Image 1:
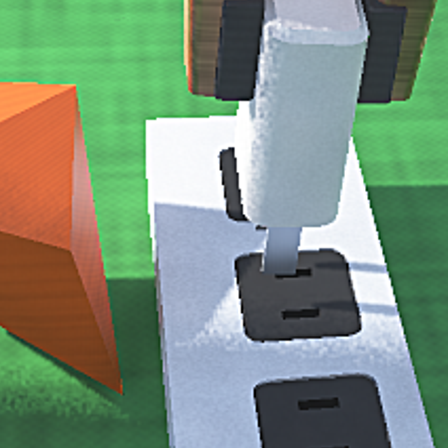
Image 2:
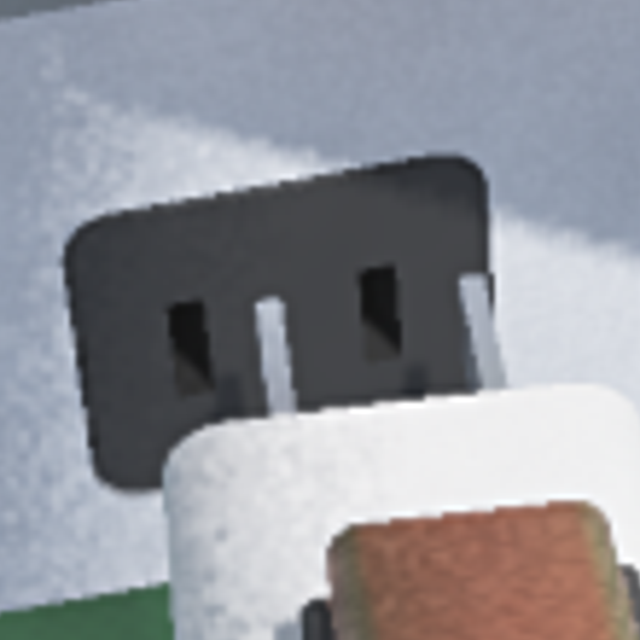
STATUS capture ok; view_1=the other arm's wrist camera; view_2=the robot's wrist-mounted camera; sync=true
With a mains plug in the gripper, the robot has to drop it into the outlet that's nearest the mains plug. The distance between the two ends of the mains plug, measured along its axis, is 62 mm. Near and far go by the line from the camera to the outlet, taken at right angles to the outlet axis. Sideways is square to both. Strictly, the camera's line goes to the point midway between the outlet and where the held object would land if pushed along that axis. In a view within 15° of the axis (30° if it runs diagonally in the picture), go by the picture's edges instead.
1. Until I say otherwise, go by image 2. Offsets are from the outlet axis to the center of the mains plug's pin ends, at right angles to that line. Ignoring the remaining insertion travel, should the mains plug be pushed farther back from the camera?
Yes.
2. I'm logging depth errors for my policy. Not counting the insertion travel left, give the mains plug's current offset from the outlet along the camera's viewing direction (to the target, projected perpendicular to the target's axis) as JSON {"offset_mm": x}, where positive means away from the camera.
{"offset_mm": -3}
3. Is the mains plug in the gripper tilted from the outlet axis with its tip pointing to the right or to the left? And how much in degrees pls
right, 7 degrees
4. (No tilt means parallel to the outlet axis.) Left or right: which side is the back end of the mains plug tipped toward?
Left
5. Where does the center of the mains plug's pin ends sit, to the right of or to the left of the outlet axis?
right
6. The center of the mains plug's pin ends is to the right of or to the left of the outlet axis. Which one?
right
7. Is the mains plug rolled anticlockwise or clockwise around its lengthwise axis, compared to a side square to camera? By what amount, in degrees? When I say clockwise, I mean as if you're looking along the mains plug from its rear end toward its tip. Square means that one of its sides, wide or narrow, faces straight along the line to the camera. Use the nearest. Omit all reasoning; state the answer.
clockwise, 5 degrees
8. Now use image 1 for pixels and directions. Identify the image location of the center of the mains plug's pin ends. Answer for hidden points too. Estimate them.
[274, 250]
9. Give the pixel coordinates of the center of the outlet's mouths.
[297, 293]
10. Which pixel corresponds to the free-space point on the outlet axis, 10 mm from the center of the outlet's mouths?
[298, 252]
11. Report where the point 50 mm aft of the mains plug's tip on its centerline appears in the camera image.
[304, 44]
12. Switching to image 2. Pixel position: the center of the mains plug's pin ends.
[371, 325]
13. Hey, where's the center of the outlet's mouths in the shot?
[285, 331]
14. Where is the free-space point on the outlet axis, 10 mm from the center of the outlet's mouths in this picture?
[314, 413]
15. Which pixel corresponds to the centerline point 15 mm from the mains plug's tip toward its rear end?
[397, 474]
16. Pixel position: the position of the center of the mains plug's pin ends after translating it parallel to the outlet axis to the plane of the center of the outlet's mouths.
[348, 267]
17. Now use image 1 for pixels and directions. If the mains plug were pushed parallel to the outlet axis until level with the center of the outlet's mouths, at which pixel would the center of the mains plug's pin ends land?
[274, 280]
